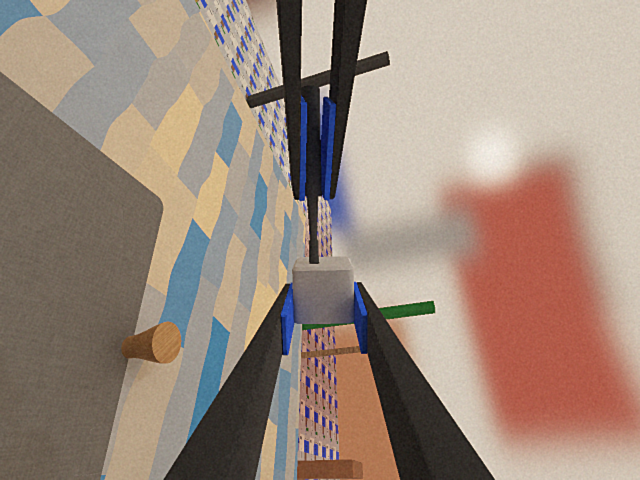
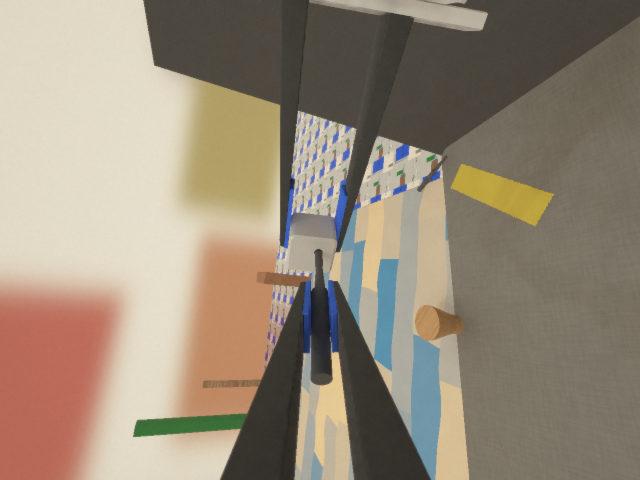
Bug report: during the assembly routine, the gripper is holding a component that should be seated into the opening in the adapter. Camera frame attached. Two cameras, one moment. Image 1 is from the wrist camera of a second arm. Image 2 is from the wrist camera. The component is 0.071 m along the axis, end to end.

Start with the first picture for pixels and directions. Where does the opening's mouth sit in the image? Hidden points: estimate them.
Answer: (314, 263)
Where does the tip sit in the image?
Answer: (314, 262)
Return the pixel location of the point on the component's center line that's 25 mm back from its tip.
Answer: (312, 204)
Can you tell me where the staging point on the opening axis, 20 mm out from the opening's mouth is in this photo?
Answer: (313, 216)
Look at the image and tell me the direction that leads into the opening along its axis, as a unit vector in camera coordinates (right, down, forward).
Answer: [0.02, 0.99, 0.14]
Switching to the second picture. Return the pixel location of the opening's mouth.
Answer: (318, 252)
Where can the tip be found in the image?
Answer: (318, 254)
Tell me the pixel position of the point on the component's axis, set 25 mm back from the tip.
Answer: (319, 287)
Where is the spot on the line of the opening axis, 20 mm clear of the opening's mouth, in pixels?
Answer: (319, 278)
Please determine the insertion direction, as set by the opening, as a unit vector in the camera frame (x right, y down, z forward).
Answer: [-0.02, -0.59, 0.81]
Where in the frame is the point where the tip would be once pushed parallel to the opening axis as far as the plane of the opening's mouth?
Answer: (318, 253)
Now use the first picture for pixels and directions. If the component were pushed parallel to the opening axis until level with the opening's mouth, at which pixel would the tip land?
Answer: (314, 262)
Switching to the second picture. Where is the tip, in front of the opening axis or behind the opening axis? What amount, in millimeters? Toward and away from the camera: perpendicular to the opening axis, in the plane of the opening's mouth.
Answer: 0.9 mm behind
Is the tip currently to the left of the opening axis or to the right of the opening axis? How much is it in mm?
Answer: 0.0 mm
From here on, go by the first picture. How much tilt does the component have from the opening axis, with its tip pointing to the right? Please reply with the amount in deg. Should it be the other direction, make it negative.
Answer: 0
